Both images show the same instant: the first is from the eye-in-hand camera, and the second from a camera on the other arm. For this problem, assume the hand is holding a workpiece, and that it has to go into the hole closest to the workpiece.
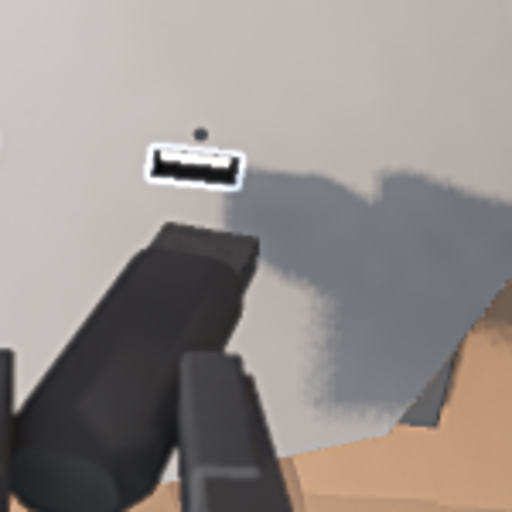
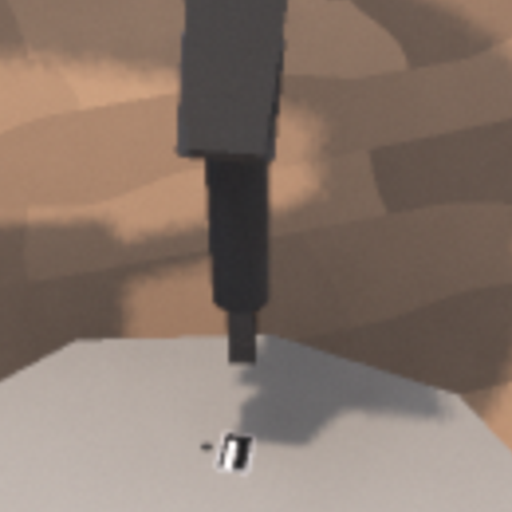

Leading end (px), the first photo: [211, 245]
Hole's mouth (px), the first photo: [195, 167]
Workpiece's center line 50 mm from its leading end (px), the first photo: [66, 481]
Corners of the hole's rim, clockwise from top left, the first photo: [154, 147], [241, 156], [235, 186], [149, 177]
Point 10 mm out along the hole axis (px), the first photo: [199, 203]
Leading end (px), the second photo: [243, 340]
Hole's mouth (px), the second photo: [235, 452]
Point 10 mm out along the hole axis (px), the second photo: [241, 402]
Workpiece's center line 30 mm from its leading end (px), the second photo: [238, 194]
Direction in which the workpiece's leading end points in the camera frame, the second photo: [0.03, 0.69, 0.72]
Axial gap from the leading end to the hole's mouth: 21.5 mm
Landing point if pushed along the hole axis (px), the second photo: [230, 449]
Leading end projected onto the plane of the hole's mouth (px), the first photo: [200, 161]

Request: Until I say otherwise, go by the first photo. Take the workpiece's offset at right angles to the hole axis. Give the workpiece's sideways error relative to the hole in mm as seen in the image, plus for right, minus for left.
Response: +0.8 mm

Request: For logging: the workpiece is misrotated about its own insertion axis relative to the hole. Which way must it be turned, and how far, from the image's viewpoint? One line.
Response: clockwise 6 degrees

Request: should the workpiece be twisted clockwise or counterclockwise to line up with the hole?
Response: clockwise

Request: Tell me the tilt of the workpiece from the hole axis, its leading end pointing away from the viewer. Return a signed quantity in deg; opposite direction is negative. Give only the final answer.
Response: 10

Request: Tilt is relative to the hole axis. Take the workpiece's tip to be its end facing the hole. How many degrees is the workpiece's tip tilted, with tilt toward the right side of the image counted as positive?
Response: 17°

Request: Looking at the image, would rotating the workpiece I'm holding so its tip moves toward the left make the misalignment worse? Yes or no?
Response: No

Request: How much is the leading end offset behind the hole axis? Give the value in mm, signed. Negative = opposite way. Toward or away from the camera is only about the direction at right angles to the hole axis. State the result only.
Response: -0.8

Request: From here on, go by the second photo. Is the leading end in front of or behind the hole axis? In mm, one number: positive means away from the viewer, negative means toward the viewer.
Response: 0.6
